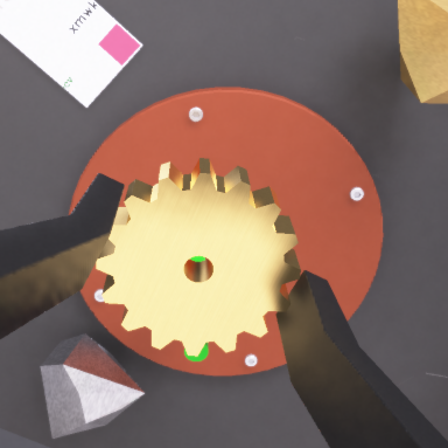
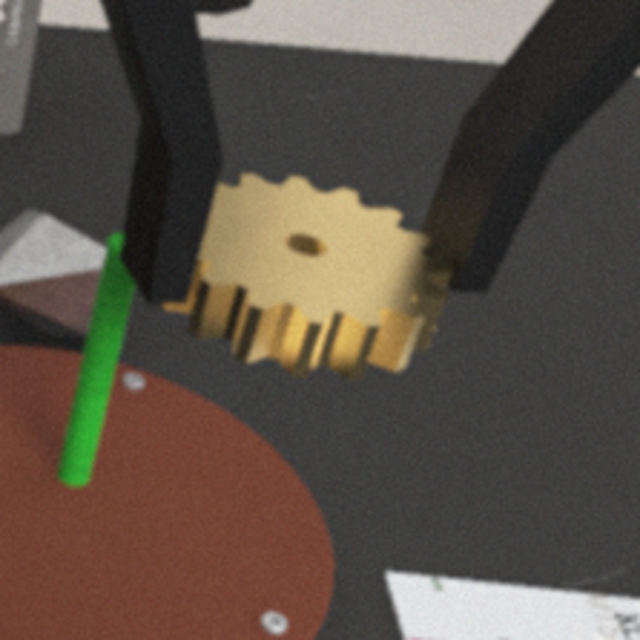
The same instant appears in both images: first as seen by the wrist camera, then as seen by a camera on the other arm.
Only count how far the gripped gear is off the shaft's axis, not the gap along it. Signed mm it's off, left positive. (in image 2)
-32 mm

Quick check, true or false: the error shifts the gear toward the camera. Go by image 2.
True

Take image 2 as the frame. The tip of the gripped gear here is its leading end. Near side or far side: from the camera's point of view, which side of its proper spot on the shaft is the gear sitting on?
Near side

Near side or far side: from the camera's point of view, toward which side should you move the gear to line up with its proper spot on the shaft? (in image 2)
Far side
